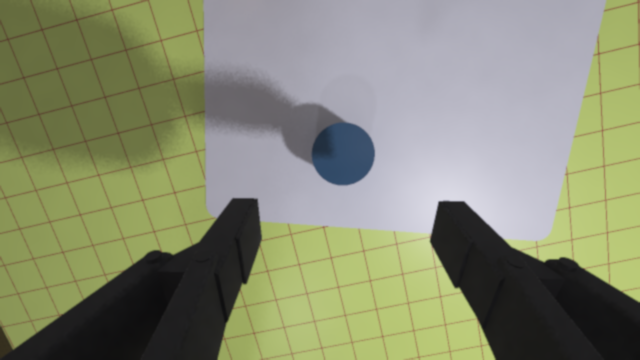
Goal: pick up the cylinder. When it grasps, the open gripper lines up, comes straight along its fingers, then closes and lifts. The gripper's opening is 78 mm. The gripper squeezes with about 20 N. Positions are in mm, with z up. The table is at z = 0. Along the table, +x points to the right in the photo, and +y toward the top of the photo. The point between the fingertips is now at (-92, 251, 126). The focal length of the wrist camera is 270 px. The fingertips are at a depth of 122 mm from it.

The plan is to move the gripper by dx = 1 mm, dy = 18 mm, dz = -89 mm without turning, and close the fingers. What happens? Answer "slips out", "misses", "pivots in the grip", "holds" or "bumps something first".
holds

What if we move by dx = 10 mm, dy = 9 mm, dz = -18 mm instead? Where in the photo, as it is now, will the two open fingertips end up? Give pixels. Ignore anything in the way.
(287, 190) and (440, 192)

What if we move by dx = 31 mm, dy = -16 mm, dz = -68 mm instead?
(327, 209) and (438, 211)

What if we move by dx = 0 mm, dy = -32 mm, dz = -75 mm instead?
(285, 226) and (390, 228)

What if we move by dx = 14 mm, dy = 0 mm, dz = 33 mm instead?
(277, 252) and (516, 256)

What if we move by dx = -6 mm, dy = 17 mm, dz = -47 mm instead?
(267, 168) and (394, 169)

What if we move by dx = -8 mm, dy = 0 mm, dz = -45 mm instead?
(265, 195) and (392, 197)
